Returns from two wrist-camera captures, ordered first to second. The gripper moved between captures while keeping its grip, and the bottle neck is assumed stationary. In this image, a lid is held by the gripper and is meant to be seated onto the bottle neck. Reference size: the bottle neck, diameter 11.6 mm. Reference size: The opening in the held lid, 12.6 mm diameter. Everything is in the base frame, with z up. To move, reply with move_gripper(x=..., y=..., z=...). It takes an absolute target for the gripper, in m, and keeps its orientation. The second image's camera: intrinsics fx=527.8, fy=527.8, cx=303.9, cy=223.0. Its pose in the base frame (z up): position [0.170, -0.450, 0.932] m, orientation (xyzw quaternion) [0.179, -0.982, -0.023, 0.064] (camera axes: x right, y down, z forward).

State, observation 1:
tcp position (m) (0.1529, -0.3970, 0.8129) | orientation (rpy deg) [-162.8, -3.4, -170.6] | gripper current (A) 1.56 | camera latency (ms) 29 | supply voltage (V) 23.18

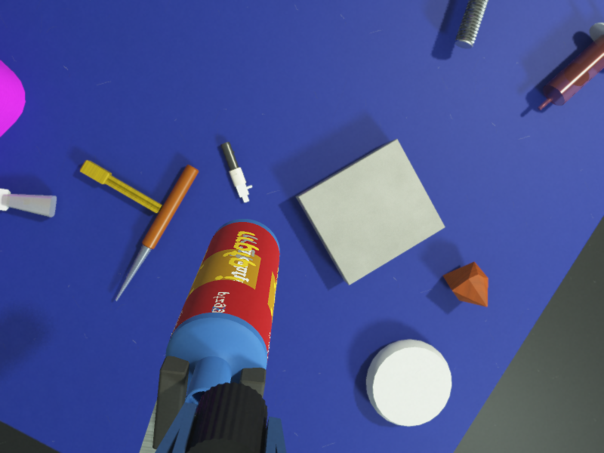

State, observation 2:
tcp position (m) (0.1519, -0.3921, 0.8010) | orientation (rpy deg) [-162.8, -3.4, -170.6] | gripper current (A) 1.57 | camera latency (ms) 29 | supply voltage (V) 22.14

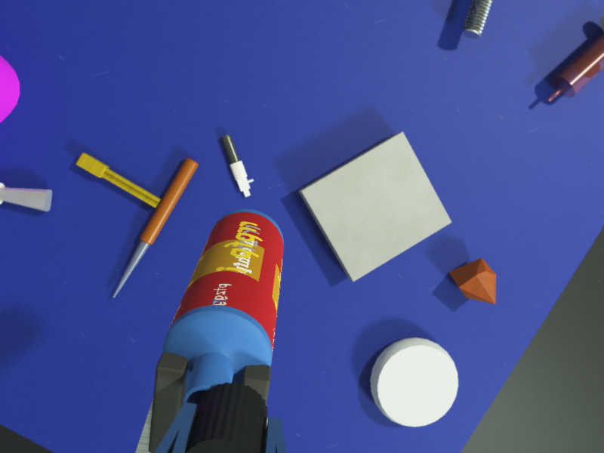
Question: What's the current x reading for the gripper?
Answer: 0.1519

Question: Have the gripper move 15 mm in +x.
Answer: move_gripper(x=0.1669, y=-0.3921, z=0.8010)

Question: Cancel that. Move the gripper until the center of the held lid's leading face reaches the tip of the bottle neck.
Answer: move_gripper(x=0.1593, y=-0.3911, z=0.8005)

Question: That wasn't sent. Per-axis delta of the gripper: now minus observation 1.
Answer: (-0.0010, 0.0049, -0.0119)

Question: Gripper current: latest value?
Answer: 1.57 A
